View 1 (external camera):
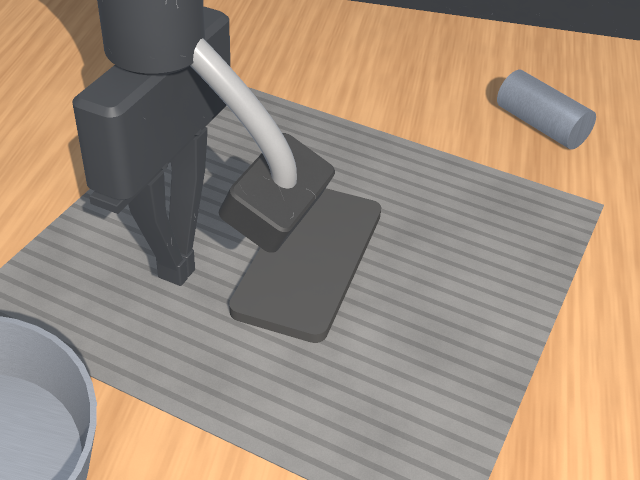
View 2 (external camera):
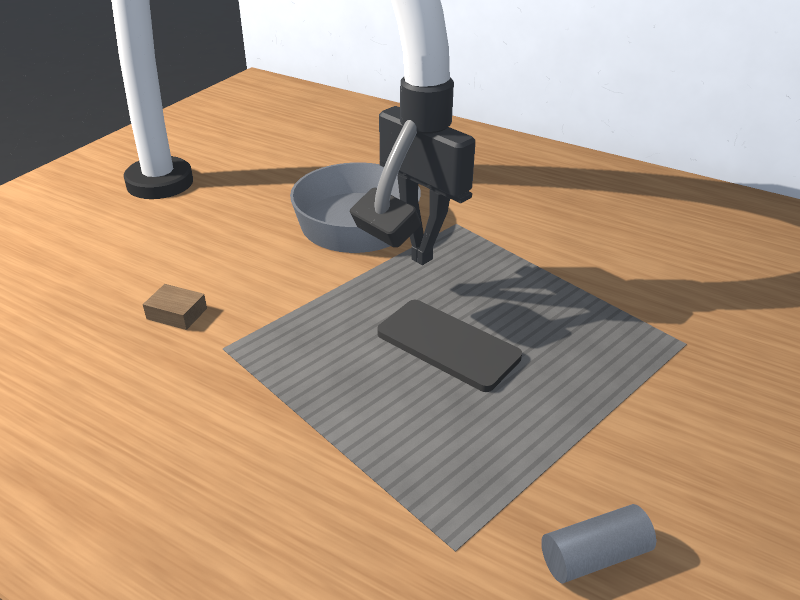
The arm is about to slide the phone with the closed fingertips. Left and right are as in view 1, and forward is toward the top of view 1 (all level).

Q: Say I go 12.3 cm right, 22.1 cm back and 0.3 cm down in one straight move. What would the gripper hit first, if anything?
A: Nothing
